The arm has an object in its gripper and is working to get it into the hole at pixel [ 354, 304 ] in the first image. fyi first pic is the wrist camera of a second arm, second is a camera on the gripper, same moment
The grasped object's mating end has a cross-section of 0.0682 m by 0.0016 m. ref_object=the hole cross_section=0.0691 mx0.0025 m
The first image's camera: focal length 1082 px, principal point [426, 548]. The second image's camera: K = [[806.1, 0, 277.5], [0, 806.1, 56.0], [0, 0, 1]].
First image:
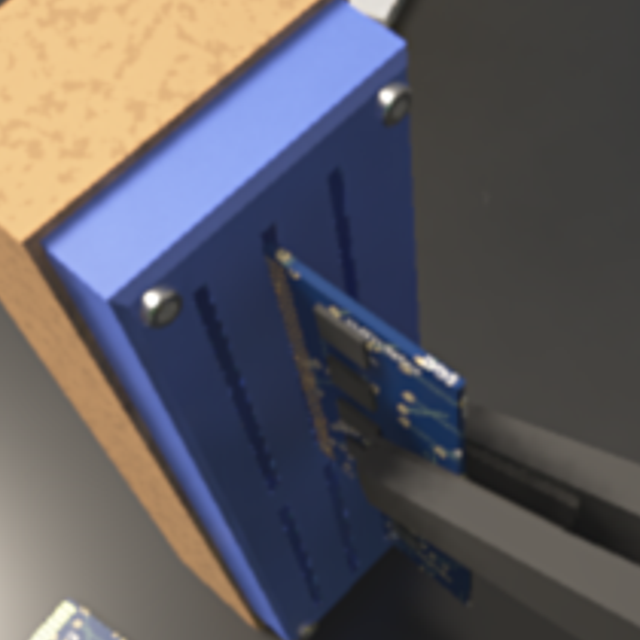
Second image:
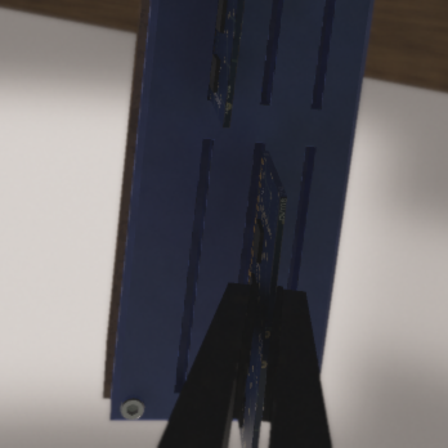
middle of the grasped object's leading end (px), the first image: [299, 364]
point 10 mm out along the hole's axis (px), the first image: [396, 338]
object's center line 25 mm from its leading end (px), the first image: [413, 449]
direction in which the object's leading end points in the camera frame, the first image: [-0.77, -0.59, 0.23]
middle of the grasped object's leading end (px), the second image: [251, 277]
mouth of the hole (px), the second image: [193, 269]
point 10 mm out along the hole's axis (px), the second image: [196, 286]
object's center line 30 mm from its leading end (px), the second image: [263, 336]
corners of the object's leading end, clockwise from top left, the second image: [261, 155], [268, 155], [241, 394], [235, 394]
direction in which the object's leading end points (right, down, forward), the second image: [-0.12, -0.16, 0.98]
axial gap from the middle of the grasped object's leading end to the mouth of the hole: 1.8 mm
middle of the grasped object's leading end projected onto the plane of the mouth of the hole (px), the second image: [250, 274]
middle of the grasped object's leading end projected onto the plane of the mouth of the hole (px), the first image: [292, 358]
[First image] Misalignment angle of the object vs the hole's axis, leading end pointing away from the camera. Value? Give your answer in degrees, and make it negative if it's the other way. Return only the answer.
-1
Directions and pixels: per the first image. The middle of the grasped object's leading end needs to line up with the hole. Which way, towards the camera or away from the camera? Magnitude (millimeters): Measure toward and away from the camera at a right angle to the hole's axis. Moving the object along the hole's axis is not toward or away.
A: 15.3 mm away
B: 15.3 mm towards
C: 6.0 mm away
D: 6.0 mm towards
C
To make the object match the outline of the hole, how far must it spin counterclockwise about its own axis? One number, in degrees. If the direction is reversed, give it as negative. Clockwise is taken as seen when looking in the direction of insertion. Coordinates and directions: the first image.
-1
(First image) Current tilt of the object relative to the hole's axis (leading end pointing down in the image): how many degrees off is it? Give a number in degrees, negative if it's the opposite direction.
3
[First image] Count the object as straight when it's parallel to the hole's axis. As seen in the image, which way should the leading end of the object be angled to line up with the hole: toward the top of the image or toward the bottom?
top
